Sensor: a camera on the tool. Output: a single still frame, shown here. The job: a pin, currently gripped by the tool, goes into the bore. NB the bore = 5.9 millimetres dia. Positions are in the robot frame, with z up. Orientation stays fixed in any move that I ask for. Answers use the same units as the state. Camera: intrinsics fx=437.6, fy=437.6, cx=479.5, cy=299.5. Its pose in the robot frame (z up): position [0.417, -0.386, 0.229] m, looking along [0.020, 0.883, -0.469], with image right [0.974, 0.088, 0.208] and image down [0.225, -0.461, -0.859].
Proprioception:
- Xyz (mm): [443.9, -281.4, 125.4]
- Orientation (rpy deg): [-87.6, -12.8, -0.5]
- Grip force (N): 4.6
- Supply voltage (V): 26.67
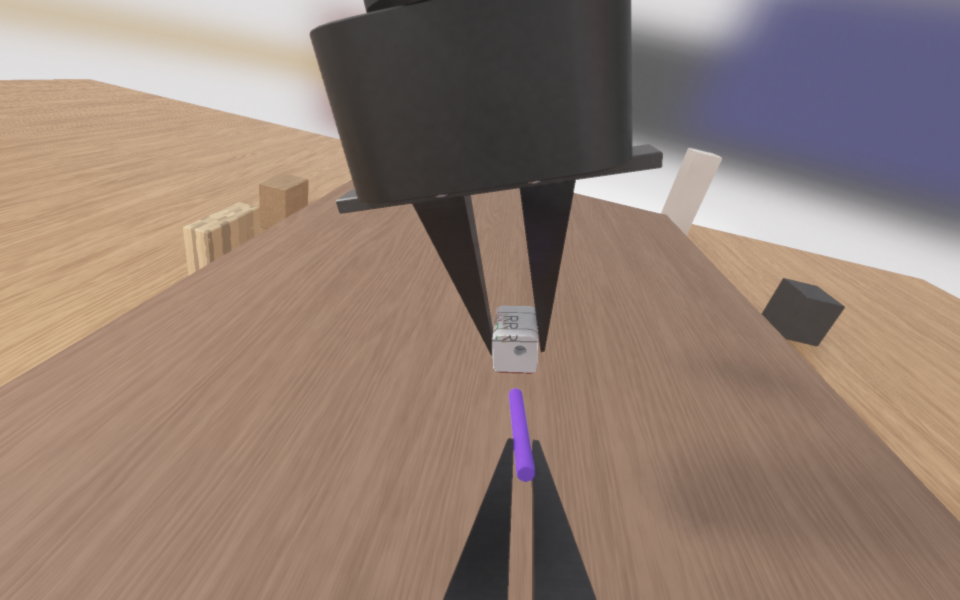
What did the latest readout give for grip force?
4.6 N

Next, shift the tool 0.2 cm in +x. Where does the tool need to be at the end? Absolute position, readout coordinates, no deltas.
[445.9, -281.4, 125.4]
